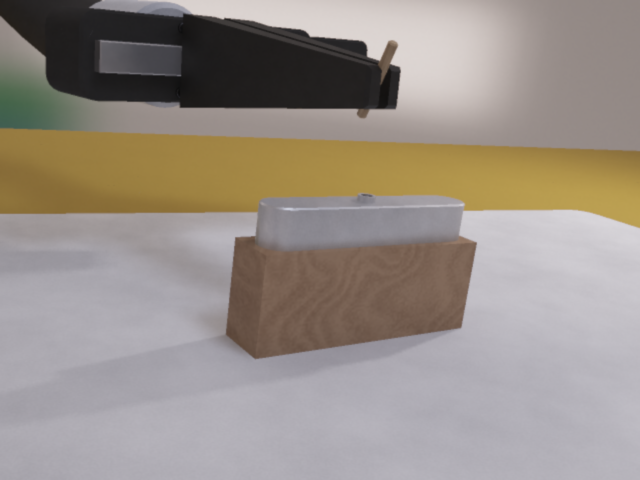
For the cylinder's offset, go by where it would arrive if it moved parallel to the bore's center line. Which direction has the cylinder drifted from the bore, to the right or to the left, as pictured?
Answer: It has drifted to the left.

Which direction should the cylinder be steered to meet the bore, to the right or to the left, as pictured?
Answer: It should be steered to the right.

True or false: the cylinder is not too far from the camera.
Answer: True

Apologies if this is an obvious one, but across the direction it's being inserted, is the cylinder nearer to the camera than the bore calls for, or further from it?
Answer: nearer

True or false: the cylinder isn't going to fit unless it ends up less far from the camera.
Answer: False

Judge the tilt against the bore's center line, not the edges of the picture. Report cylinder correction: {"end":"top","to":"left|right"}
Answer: {"end":"top","to":"left"}

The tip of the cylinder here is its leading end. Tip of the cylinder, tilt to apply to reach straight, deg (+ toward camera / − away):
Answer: 25°

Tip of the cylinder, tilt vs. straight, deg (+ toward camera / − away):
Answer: -25°

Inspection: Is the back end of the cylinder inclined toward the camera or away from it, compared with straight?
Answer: The back end is inclined 25° toward the camera.
